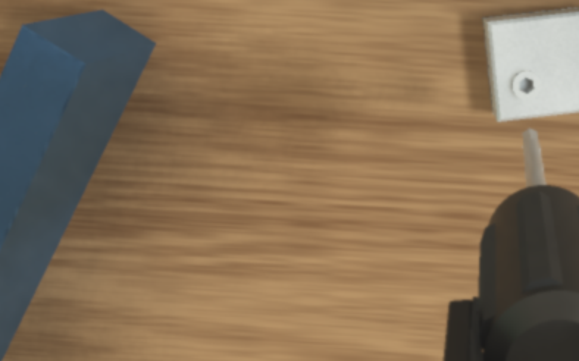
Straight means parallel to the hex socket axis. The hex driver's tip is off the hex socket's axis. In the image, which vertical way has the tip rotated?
Up

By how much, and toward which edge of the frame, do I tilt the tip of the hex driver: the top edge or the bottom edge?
5° toward the bottom edge

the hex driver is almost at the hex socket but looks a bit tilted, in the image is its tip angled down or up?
its tip is angled up.

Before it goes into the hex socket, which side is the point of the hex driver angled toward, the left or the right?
It's angled toward the right.

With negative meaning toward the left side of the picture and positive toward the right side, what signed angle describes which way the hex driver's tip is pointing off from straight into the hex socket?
+5°

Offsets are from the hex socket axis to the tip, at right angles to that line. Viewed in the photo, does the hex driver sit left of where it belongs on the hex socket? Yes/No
Yes

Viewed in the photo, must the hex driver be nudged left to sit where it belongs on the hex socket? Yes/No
No

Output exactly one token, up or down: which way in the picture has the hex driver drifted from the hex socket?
down
